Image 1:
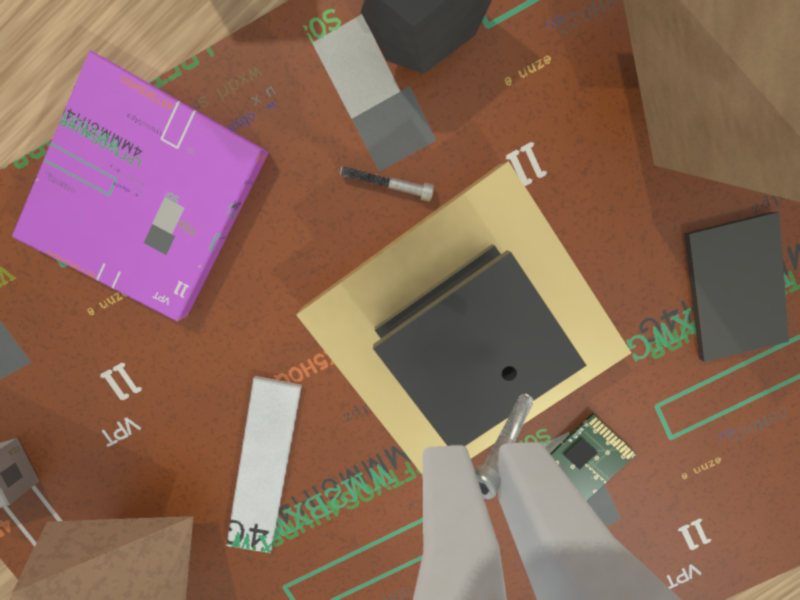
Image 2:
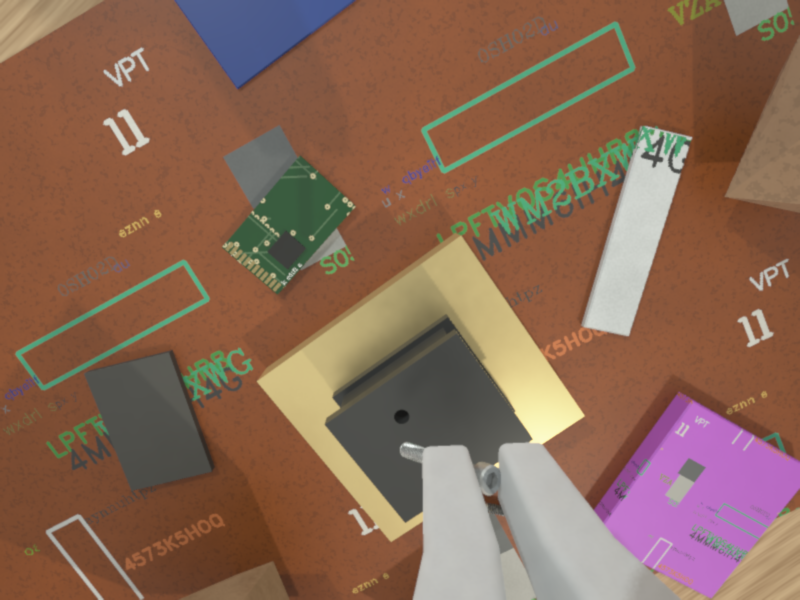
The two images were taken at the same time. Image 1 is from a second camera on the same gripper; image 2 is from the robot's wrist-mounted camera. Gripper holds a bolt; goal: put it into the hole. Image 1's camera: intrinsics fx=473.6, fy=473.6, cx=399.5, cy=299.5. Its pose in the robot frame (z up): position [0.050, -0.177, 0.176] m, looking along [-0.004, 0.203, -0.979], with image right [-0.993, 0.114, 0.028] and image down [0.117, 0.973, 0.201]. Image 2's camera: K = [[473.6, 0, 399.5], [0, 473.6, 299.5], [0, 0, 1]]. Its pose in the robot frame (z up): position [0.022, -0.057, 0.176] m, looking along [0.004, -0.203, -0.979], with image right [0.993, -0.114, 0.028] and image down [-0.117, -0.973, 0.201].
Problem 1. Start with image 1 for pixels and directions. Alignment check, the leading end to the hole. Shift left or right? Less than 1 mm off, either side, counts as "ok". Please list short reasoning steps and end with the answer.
Leading end at (526, 400), hole at (509, 373)
Gap along the axis ≈ 19.7 mm
Pushed straight in, it lands at (507, 373)
Its miss has a component of 1.6 px left
Scale that way ≈ 3.26 px/mm
Offset = 1.6 / 3.26 = 0.5 mm
Answer: ok

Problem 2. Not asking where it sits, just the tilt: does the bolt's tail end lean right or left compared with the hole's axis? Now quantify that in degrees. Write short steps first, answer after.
Leading end at (526, 400)
30 mm back along its center line: (486, 478)
If it were straight, that would be at (569, 460)
The difference has a component of 73.5 px left
At about 4.76 px/mm, that's 73.5 / 4.76 = 15.4 mm
Its tail end leans asin(15.4 / 30) = 31° that way, so its leading end points right
Answer: 31° left

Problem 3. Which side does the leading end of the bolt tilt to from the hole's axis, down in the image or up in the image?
up

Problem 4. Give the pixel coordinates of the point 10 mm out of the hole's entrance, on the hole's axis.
(518, 385)

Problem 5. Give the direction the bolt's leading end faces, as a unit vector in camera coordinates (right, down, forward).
[0.49, -0.40, 0.77]

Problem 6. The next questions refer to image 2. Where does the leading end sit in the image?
(405, 449)

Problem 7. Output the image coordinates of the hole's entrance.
(401, 416)

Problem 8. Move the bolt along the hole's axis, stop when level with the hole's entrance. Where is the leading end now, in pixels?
(403, 416)
